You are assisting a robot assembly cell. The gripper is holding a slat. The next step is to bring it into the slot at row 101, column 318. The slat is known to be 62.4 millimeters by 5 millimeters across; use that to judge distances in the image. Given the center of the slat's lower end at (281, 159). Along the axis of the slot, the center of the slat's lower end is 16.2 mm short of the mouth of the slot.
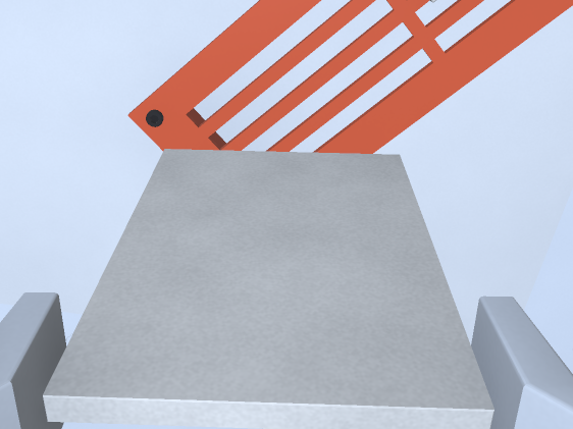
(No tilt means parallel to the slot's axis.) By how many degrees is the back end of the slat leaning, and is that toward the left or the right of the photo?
2°, toward the left.

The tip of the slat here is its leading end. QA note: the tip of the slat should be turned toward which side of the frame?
Left

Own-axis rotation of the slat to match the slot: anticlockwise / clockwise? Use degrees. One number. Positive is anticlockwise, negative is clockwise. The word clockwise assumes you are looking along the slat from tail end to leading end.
41

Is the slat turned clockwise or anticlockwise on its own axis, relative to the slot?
Clockwise

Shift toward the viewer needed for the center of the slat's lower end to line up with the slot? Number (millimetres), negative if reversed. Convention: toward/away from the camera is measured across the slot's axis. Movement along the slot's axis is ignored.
9.9

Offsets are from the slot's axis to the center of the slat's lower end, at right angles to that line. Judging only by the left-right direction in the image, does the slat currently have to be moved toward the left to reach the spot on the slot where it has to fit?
No

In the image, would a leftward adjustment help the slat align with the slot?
No

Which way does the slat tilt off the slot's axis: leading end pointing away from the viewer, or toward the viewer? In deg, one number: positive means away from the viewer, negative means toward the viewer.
-1

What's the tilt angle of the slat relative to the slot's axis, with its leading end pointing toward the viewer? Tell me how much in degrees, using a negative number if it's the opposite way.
1
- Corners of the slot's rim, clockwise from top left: (229, 160), (402, 21), (414, 37), (241, 172)
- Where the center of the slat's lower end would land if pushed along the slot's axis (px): (280, 138)
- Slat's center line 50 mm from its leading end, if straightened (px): (284, 259)
